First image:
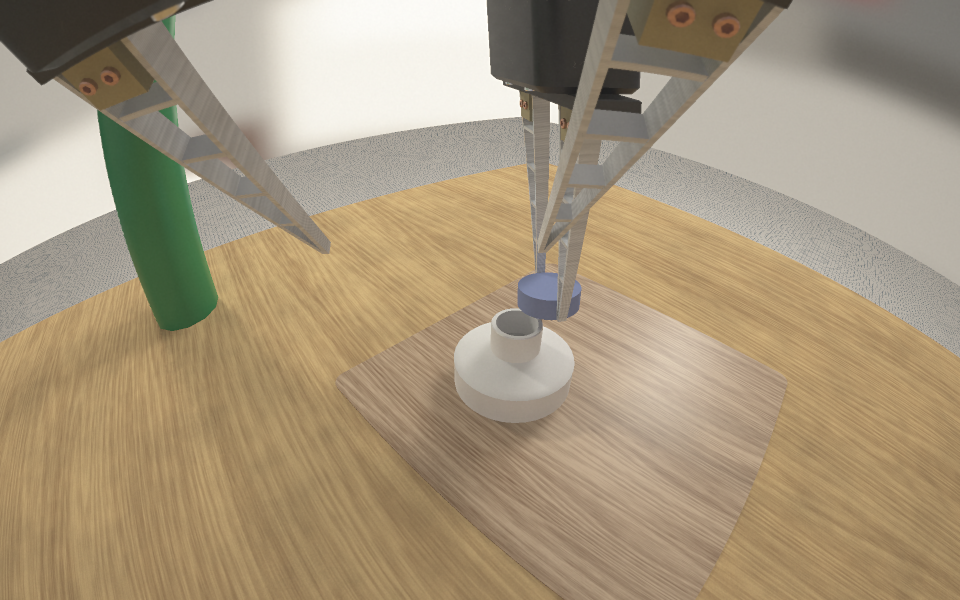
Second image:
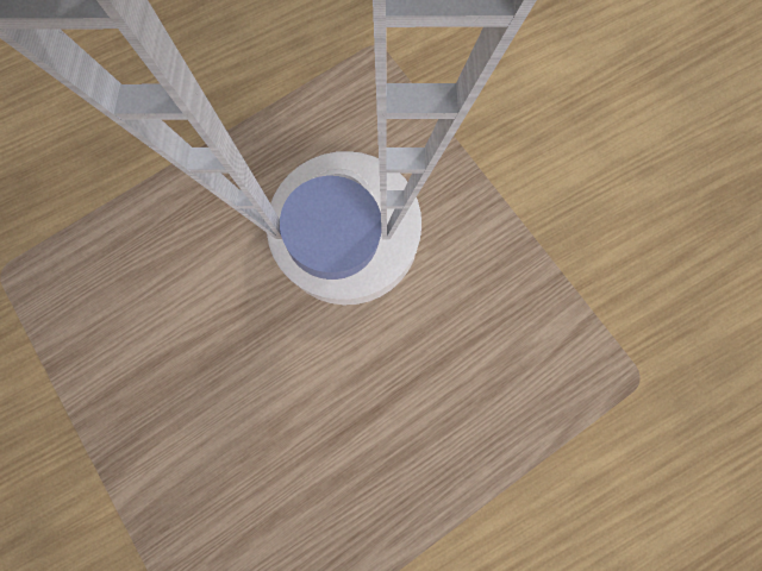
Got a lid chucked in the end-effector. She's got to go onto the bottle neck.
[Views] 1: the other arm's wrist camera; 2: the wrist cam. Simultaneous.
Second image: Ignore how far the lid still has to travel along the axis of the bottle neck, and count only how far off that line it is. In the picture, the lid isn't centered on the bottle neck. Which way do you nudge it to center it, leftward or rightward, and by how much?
Rightward, 6.4 mm
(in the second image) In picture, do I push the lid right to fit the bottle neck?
Yes
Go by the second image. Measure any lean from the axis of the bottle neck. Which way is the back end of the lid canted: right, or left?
It's canted right.
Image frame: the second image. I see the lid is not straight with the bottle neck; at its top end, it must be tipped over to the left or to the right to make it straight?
It must be tipped to the left.
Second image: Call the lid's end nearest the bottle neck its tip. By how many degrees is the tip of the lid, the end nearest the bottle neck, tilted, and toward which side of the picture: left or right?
6° to the left
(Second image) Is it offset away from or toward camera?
Toward
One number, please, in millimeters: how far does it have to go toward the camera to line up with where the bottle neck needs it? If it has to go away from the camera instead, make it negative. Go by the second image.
-17.2 mm
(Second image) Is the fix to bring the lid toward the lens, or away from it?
Away from the lens, 17.2 mm.
